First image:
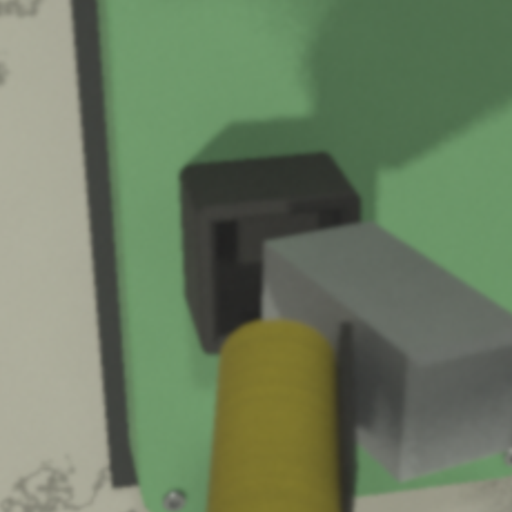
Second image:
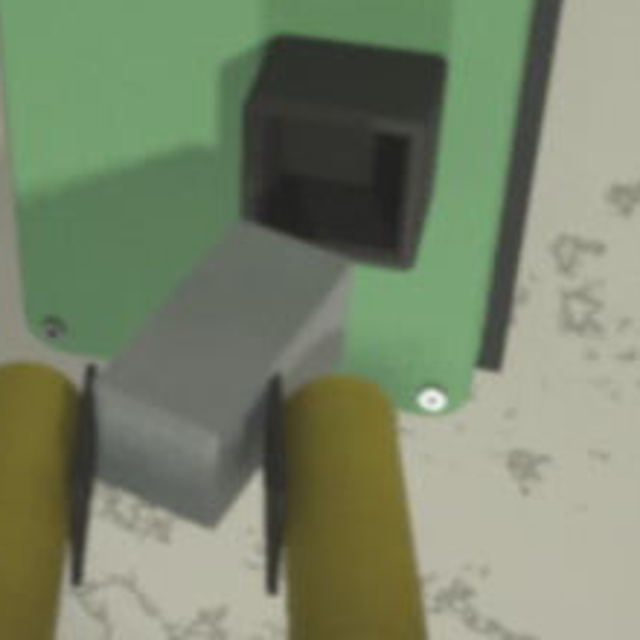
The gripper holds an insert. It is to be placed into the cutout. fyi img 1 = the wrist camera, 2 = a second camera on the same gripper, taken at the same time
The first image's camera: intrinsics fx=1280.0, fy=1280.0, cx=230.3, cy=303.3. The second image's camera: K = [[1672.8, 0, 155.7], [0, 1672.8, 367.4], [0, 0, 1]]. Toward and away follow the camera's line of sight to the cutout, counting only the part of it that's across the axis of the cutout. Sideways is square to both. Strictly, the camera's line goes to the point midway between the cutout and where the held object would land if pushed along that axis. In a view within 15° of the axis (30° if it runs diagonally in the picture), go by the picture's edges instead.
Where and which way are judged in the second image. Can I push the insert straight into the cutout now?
No. Swing the insert's back end 14.5 degrees to the right and 4.4 degrees nearer to the camera, pivoting on its tip. Turn it 2.0 degrees anticlockwise, as seen from its back end. Shift the insert 5.7 mm nearer to the camera. Then guide it straight in.
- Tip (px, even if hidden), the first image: (313, 283)
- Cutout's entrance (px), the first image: (280, 276)
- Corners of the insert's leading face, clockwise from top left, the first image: (267, 244), (360, 226), (356, 320), (266, 340)
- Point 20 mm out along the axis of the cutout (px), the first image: (313, 342)
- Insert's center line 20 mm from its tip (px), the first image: (392, 346)
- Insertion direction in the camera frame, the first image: [-0.18, -0.46, 0.87]
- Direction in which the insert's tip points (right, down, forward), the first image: [-0.43, -0.40, 0.81]
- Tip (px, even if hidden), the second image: (295, 283)
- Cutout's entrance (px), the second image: (329, 188)
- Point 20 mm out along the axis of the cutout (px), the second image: (297, 282)
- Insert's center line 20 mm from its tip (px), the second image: (219, 377)
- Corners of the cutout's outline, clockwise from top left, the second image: (262, 119), (406, 140), (394, 255), (259, 234)
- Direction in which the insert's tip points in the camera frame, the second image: [0.51, -0.60, 0.62]
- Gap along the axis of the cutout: 13.8 mm
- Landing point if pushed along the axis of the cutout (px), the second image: (316, 220)
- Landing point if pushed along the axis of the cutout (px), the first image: (290, 241)

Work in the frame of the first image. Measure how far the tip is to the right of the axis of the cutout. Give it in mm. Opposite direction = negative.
+3.6
